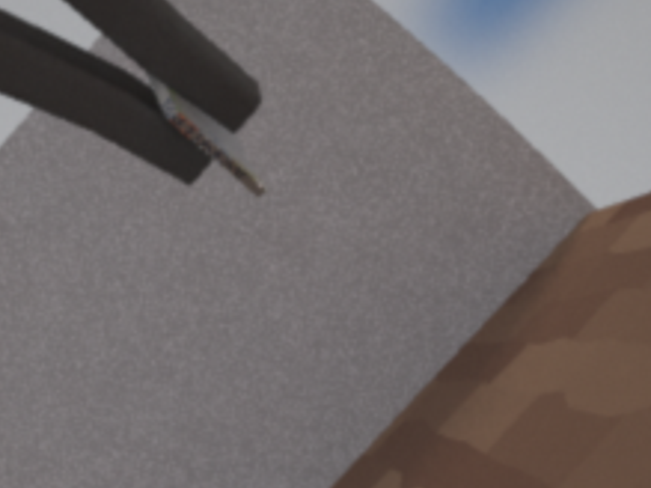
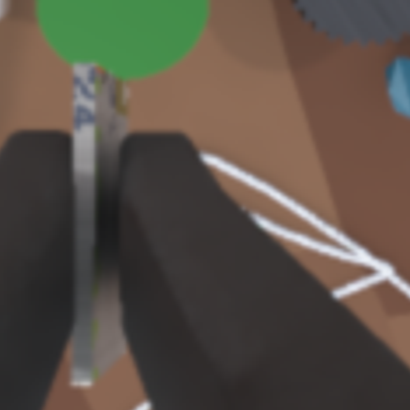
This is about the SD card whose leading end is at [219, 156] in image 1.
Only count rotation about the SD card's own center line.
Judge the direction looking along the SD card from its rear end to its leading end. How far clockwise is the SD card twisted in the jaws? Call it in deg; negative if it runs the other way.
-9

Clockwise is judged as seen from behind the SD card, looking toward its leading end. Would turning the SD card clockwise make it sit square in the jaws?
yes

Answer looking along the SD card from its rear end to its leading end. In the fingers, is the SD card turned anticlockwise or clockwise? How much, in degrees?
9° anticlockwise

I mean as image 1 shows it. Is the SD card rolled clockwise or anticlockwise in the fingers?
clockwise
